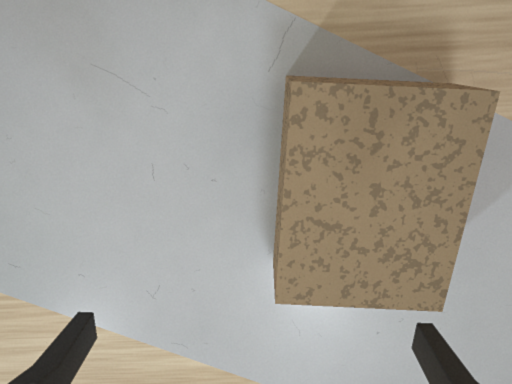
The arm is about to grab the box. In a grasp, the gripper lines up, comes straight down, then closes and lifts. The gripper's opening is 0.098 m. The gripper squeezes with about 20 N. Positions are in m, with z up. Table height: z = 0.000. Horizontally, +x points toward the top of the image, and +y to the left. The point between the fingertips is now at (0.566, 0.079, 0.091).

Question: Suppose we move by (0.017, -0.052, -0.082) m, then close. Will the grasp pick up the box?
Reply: Yes
